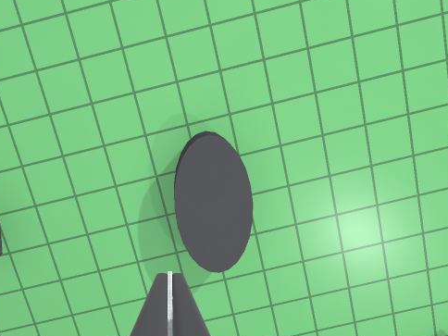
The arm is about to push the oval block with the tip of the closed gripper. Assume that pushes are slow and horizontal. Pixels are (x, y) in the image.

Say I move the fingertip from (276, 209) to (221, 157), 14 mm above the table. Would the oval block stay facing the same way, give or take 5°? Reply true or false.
false
